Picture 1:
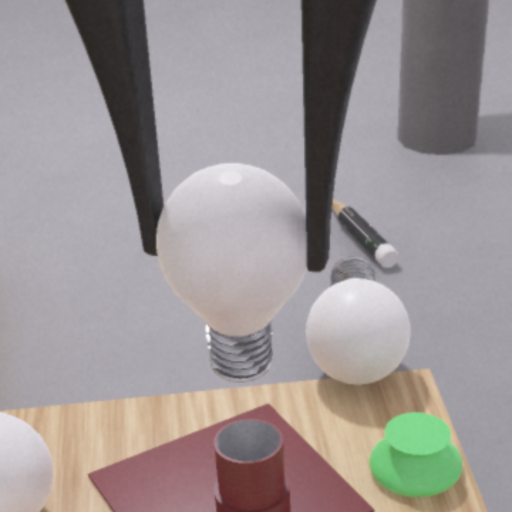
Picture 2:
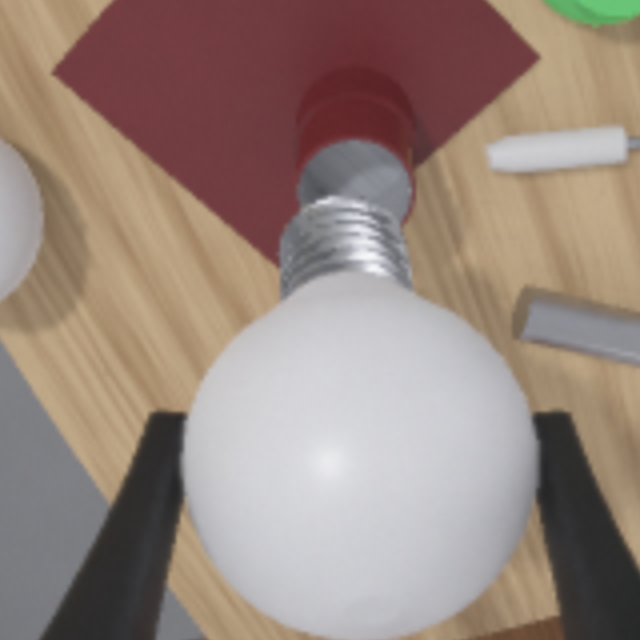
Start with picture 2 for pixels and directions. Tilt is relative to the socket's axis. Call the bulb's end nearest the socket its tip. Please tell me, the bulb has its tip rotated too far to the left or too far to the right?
Too far to the left.
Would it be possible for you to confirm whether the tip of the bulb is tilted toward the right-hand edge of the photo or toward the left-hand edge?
It is tilted toward the left-hand edge.
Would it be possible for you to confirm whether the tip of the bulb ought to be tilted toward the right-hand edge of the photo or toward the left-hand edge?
It ought to be tilted toward the right-hand edge.
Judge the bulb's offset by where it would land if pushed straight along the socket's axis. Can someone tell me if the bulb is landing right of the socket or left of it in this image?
It's landing left of it.
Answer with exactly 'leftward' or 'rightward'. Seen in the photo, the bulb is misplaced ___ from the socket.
leftward
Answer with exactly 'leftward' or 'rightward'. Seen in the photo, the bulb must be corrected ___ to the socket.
rightward
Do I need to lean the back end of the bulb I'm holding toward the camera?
Yes.
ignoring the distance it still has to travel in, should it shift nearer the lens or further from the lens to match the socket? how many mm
further from the lens, 5.1 mm
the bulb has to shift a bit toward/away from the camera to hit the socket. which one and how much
away, 5.1 mm
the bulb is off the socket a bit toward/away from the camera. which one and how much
toward, 5.1 mm
